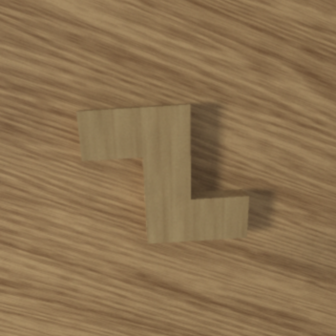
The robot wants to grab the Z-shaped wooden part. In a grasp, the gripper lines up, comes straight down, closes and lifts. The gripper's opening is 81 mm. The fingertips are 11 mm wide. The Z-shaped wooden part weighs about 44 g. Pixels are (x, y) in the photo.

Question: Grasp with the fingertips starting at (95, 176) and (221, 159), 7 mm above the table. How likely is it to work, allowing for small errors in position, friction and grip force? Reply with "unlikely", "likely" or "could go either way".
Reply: likely
